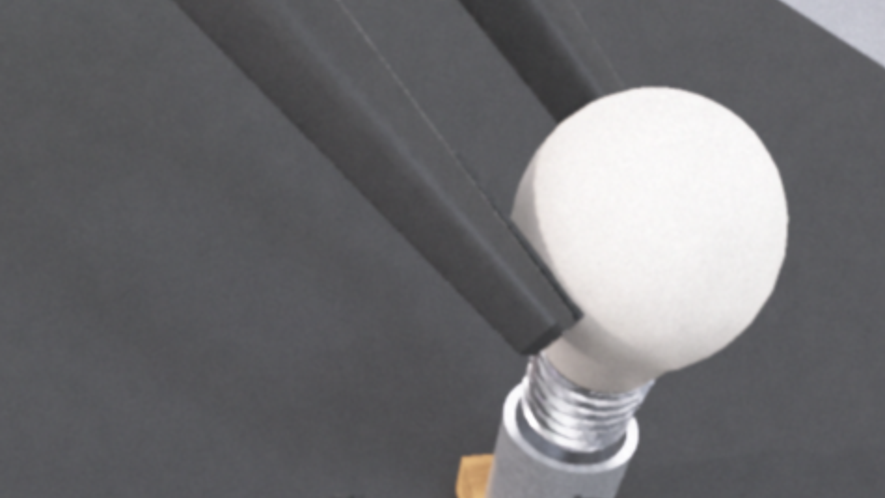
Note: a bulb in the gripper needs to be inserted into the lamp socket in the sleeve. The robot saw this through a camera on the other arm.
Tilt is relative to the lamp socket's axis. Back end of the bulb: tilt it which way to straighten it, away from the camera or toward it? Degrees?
Away from the camera, 15°
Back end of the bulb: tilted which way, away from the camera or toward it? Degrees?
Toward the camera, 15°
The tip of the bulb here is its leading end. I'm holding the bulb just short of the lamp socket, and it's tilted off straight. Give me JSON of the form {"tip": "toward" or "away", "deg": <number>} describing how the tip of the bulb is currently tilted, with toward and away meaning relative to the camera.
{"tip": "away", "deg": 15}
